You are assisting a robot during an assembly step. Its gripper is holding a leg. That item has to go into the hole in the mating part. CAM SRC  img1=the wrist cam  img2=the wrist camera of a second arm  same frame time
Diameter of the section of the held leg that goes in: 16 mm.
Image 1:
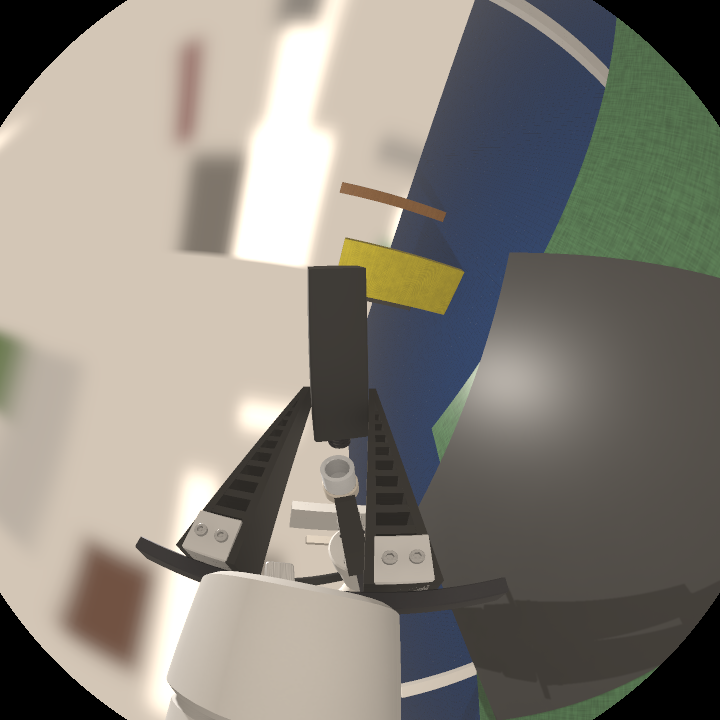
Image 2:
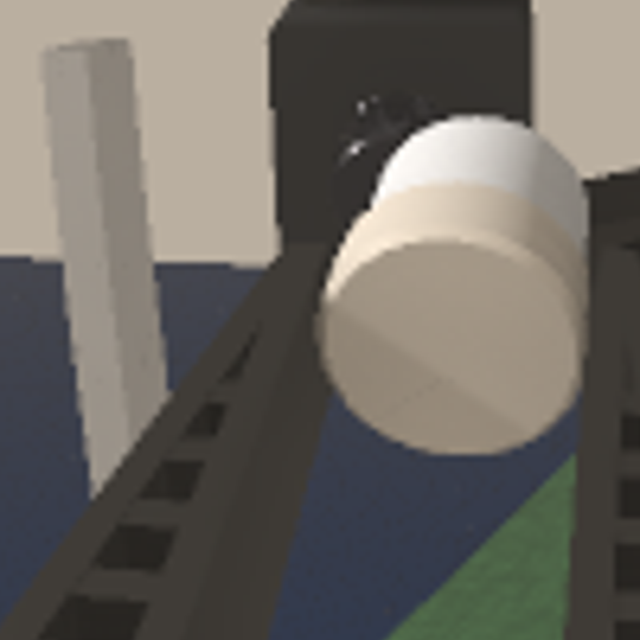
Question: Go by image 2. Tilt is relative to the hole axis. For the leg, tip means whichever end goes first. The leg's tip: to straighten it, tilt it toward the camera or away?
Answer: Away, by 6°.

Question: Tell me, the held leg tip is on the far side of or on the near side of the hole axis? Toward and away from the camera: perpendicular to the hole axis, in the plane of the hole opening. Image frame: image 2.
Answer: far side

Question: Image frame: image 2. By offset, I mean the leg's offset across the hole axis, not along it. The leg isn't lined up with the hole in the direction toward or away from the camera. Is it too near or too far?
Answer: Too far

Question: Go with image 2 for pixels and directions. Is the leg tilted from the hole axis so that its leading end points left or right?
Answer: right

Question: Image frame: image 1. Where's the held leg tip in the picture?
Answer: (339,441)

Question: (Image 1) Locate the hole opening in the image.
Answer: (337,467)

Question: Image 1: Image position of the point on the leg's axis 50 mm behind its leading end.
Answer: (336,377)

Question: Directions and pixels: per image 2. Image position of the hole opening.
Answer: (482,213)

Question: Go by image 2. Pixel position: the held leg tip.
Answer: (392,196)

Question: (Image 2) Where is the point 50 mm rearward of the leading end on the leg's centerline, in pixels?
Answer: (420,65)

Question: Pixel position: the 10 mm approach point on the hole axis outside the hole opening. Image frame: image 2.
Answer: (492,173)

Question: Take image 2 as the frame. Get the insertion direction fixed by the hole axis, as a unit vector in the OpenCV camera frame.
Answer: [-0.03, 0.39, -0.92]

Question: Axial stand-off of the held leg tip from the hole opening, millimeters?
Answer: 12.6 mm

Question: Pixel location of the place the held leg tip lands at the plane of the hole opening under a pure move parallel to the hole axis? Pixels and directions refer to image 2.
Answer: (375,247)

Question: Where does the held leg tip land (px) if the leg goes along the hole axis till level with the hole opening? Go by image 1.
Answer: (341,453)
